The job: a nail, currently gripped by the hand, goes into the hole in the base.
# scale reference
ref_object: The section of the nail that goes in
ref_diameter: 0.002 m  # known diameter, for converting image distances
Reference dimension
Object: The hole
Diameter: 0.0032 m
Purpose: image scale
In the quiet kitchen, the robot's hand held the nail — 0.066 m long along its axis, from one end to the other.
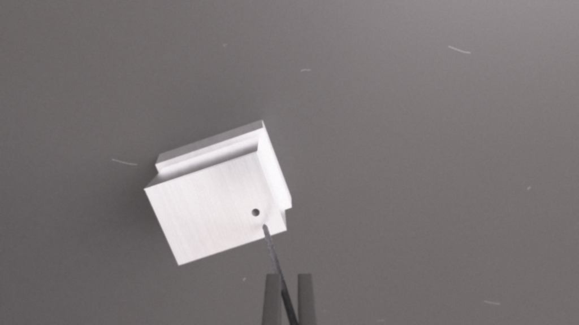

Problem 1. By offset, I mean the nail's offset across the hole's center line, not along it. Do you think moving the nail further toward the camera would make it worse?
No
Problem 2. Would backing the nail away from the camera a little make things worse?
Yes
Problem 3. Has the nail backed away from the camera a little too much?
Yes
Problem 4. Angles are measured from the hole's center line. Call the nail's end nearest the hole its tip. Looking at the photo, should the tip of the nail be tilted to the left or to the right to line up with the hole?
To the right.
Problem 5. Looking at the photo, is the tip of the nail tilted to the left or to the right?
To the left.
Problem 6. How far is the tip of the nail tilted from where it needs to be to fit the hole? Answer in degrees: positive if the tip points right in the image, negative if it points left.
-7.7°
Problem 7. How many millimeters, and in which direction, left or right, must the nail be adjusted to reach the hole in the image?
3 mm, left
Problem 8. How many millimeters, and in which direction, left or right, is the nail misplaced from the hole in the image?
3 mm, right
